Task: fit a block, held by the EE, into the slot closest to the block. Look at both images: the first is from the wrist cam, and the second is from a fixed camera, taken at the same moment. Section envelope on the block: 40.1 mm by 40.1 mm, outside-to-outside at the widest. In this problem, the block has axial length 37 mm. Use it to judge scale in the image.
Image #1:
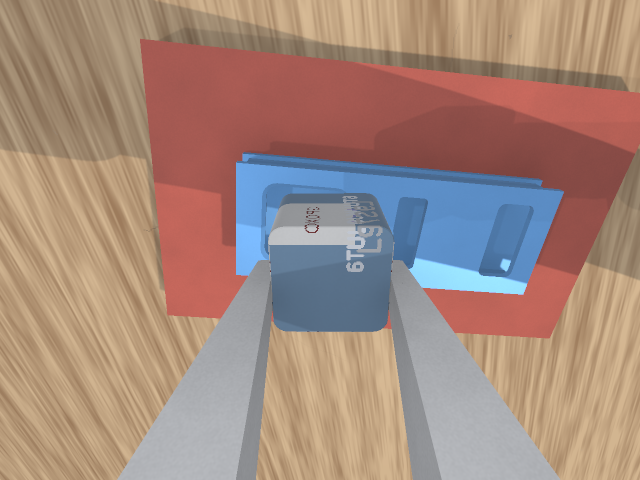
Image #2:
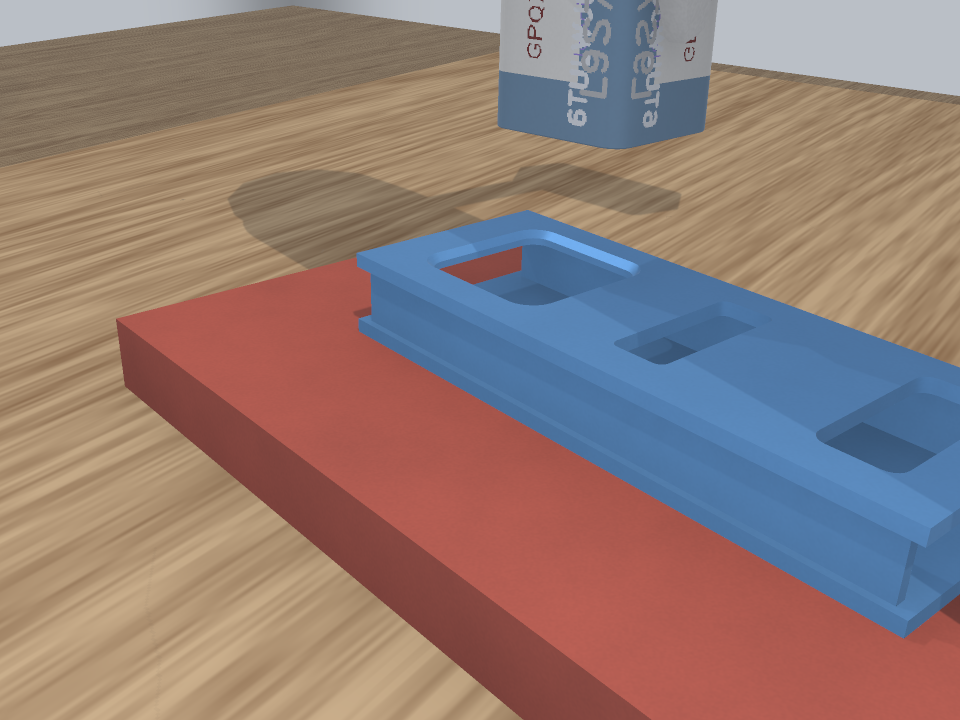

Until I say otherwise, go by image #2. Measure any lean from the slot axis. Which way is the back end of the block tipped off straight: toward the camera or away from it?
The back end is tipped away from the camera.

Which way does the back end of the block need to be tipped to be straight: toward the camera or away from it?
The back end needs to be tipped toward the camera.

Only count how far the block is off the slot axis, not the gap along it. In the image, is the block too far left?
No
